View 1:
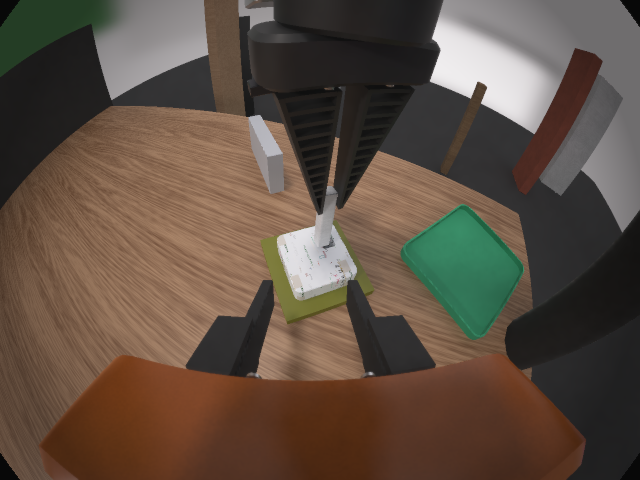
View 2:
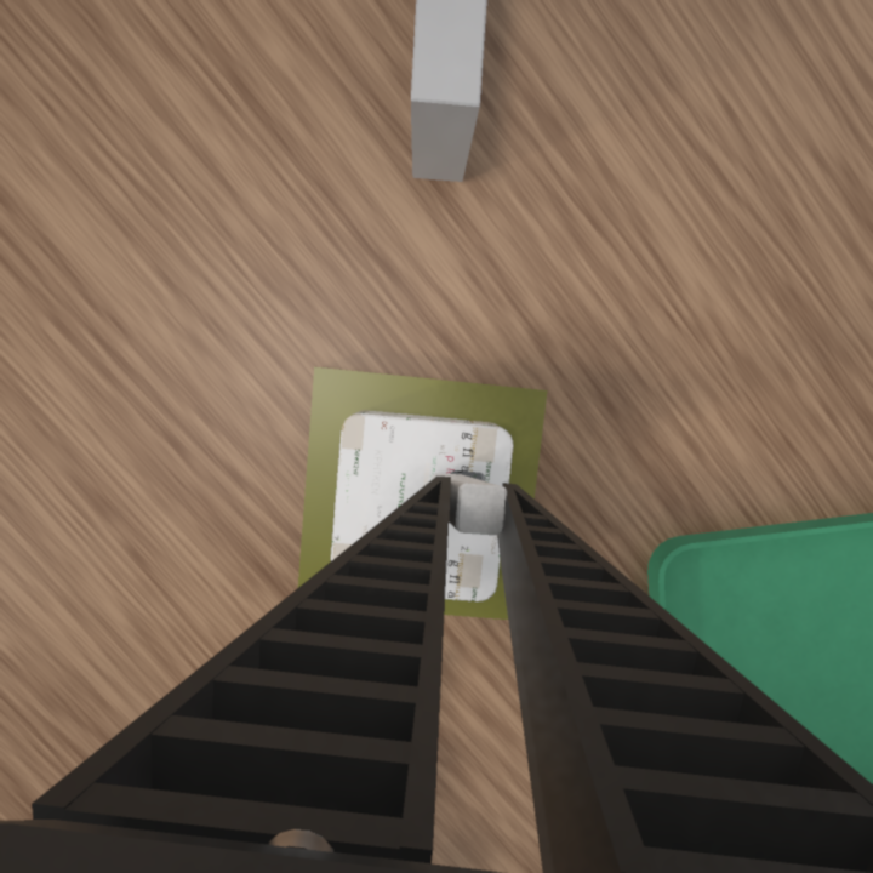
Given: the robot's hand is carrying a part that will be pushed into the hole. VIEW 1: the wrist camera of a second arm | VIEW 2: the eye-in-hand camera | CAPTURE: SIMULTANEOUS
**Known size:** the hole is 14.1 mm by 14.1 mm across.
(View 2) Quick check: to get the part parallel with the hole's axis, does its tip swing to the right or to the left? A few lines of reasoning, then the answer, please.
Tip at [447, 491]
50 mm back along its center line: [472, 504]
If it were straight, that would be at [457, 526]
The difference has a component of 15.0 px to the right
At about 3.44 px/mm, that's 15.0 / 3.44 = 4.4 mm
Its rear end leans asin(4.4 / 50) = 5° that way, so its tip points to the left
=> right
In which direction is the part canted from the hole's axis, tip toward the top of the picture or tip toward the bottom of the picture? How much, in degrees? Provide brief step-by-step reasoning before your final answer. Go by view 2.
Tip at [447, 491]
50 mm back along its center line: [472, 504]
If it were straight, that would be at [457, 526]
The difference has a component of 21.8 px toward the top of the picture
At about 3.37 px/mm, that's 21.8 / 3.37 = 6.5 mm
Its rear end leans asin(6.5 / 50) = 7° that way, so its tip points toward the bottom of the picture
=> down, 7°
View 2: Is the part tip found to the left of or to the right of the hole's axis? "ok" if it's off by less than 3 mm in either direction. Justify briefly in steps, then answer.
Tip at [447, 491], hole at [466, 489]
Gap along the axis ≈ 4.2 mm
Pushed straight in, it lands at [447, 488]
Its miss has a component of 19.1 px to the left
Scale that way ≈ 2.57 px/mm
Offset = 19.1 / 2.57 = 7.4 mm
=> left
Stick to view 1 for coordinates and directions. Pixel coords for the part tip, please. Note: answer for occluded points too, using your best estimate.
[321, 242]
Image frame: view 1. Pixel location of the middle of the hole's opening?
[327, 242]
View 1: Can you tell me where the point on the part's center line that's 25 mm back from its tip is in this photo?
[323, 224]
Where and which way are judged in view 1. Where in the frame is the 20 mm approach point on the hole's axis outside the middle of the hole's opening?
[329, 230]
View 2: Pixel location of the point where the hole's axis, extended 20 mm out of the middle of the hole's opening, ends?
[471, 500]
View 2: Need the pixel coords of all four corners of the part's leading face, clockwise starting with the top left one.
[433, 474], [464, 476], [461, 507], [431, 505]
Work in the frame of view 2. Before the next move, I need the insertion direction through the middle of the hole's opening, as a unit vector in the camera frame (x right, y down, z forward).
[-0.04, -0.11, 0.99]
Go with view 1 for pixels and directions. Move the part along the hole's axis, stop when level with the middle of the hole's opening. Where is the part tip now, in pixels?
[321, 244]
